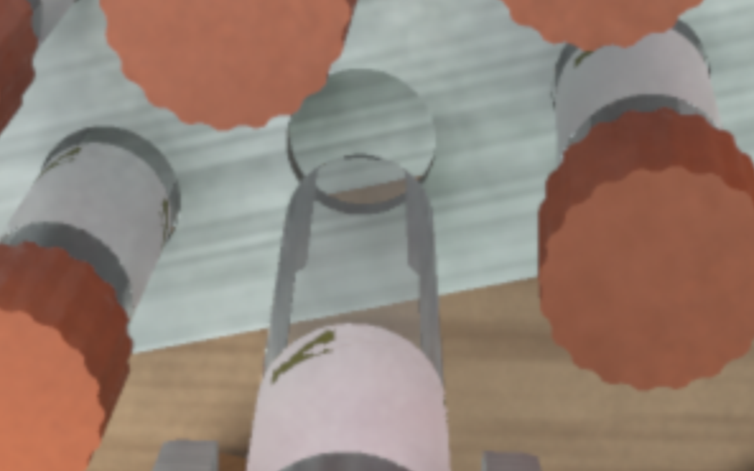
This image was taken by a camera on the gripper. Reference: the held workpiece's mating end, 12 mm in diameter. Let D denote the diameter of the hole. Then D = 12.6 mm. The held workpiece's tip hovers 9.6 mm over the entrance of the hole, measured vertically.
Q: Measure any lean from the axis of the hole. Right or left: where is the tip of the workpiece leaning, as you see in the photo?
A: left
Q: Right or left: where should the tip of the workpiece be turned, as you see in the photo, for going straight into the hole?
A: right
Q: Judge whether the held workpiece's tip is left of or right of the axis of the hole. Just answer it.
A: Right
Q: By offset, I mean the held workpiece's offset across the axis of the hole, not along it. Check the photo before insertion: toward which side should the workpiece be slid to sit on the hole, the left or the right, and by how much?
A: The left, 1.3 mm
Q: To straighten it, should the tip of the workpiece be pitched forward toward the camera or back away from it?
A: The tip should be pitched forward toward the camera.
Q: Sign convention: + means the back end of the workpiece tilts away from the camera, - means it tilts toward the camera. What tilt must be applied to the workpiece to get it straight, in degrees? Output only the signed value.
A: +3
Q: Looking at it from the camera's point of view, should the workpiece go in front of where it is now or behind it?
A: front
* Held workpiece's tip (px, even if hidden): [359, 224]
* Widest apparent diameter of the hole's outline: 150 px
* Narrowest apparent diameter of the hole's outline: 146 px
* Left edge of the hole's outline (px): [287, 127]
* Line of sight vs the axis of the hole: 19°
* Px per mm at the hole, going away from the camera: 11.7
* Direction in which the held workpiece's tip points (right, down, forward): [0.07, -0.53, 0.85]
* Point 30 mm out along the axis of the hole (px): [327, 285]
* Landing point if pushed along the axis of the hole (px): [368, 182]
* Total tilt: 4°
